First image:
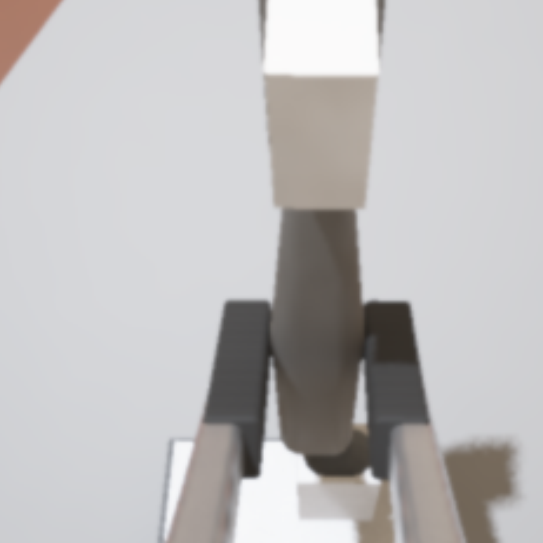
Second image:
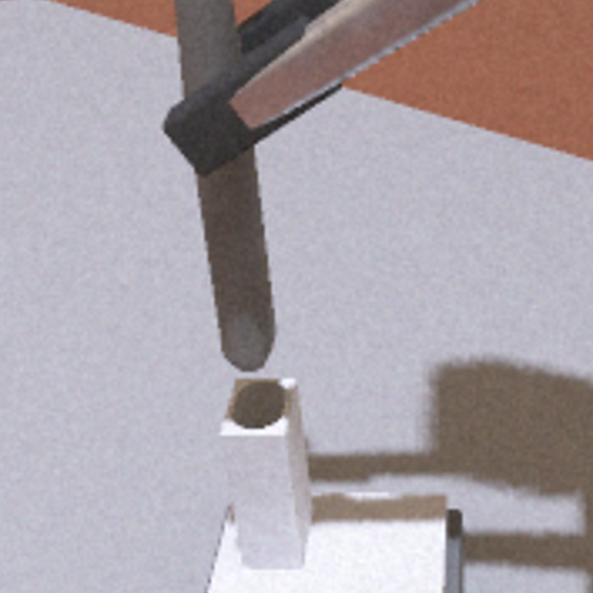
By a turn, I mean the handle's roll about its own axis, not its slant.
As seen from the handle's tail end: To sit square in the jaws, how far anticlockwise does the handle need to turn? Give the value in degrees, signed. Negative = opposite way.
0
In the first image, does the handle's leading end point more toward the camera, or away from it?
away
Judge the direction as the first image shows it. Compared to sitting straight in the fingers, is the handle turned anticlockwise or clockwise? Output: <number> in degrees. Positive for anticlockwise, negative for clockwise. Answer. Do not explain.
0
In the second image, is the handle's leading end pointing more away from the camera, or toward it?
away
